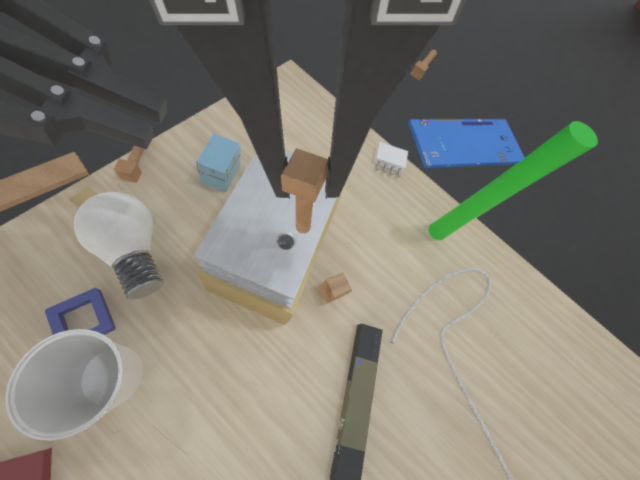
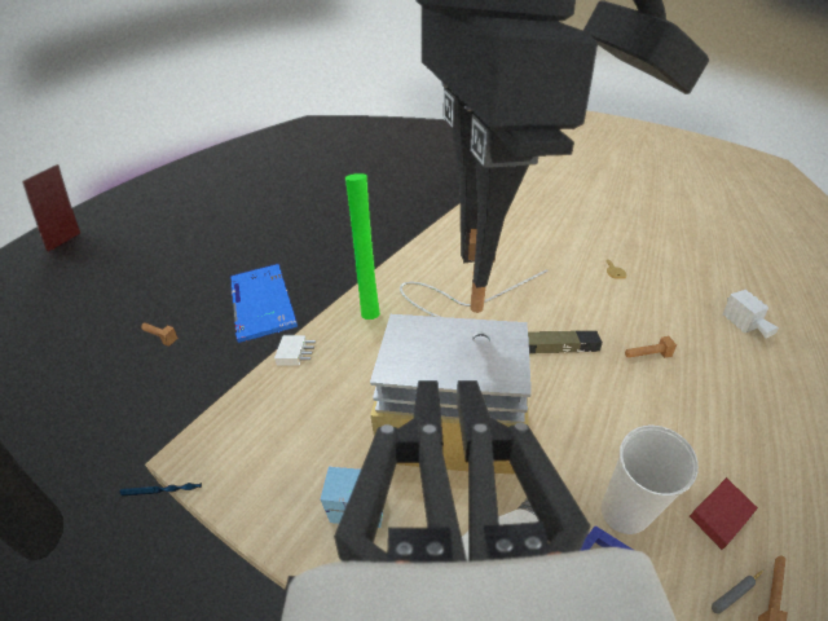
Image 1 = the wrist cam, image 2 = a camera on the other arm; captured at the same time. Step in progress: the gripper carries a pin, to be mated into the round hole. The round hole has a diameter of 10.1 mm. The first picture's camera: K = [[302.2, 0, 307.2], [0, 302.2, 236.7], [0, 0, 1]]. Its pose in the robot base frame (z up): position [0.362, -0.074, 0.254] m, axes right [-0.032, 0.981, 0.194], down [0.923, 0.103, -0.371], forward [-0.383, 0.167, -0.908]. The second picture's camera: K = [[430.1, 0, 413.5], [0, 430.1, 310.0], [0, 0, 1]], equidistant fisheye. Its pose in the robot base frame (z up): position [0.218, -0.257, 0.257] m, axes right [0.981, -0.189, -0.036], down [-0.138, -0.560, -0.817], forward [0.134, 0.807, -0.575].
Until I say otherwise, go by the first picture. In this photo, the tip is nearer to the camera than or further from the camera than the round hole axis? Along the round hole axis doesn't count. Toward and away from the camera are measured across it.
Further

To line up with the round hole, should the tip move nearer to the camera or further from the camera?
Nearer

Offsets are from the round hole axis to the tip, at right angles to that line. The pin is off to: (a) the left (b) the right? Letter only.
b

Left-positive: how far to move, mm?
8.1 mm

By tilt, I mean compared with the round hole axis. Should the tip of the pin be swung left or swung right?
It should be swung left.
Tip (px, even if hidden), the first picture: (303, 227)
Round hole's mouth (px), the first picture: (285, 241)
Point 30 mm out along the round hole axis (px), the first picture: (289, 218)
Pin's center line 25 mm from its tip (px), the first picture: (304, 205)
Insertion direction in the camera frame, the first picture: [-0.13, 0.40, 0.91]
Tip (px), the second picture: (476, 309)
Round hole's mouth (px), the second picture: (481, 338)
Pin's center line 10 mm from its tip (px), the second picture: (477, 297)
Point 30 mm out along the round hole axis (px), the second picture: (484, 301)
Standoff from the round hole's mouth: 17.5 mm
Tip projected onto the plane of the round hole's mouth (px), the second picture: (475, 330)
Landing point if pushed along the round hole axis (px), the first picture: (299, 239)
